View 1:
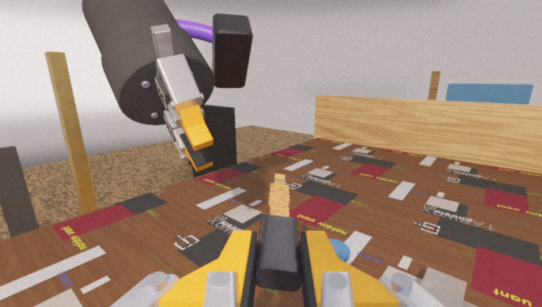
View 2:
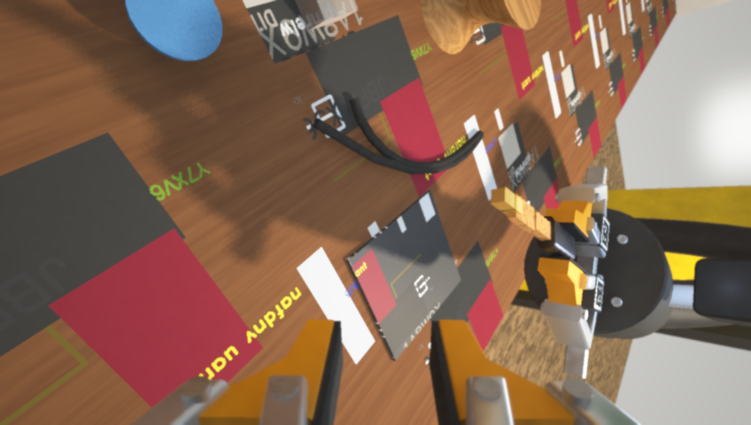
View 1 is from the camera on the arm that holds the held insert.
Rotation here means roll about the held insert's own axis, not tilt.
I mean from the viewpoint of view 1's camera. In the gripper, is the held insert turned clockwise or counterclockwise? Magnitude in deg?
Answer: 8° clockwise

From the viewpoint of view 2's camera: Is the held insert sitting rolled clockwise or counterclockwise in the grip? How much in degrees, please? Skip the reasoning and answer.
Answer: 8° counterclockwise

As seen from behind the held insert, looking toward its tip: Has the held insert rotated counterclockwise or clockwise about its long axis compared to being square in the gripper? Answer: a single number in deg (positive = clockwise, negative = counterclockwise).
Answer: +8

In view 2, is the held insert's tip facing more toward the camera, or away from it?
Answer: Toward

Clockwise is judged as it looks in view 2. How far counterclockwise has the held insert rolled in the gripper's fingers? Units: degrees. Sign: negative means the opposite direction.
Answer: +8
